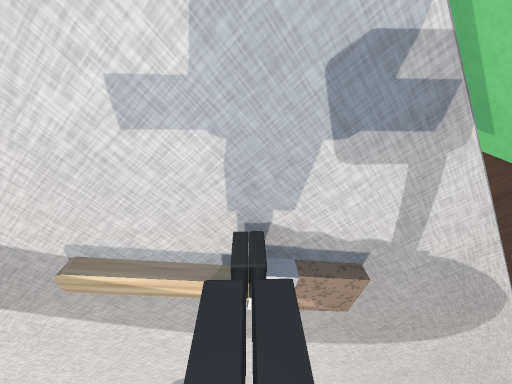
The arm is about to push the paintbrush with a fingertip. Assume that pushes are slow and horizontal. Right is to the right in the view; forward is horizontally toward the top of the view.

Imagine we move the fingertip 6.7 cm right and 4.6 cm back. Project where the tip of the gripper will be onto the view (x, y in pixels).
(350, 292)

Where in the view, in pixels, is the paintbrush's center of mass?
(242, 283)

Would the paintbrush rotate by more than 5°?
Yes

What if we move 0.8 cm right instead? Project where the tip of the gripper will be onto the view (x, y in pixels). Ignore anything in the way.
(263, 247)

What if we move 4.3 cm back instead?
(250, 293)

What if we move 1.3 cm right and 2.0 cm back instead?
(271, 270)

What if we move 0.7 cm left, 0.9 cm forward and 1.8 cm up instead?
(231, 267)
